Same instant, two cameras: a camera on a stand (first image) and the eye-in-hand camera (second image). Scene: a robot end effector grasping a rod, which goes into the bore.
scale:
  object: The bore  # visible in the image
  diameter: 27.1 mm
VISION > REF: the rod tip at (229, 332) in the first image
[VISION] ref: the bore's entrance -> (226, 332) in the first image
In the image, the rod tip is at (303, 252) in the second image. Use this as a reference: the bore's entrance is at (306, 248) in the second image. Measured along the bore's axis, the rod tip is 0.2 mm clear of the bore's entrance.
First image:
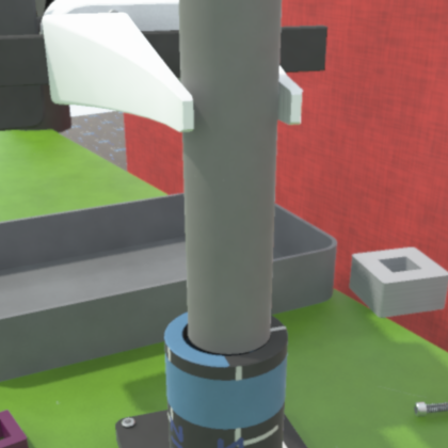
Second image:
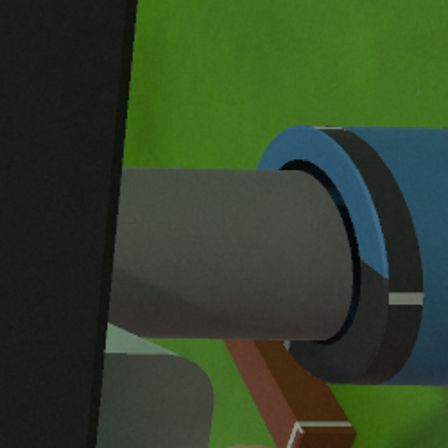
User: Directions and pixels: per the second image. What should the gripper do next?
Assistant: It's lined up and straight, so slide it straight in.
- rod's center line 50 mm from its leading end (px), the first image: (229, 171)
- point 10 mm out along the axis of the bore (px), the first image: (226, 303)
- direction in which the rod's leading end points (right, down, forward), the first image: [0.00, 0.88, 0.48]
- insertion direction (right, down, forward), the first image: [0.00, 0.88, 0.48]
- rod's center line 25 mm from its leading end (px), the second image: (142, 250)
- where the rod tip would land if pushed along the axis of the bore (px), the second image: (304, 252)
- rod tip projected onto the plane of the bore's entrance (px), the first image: (229, 333)
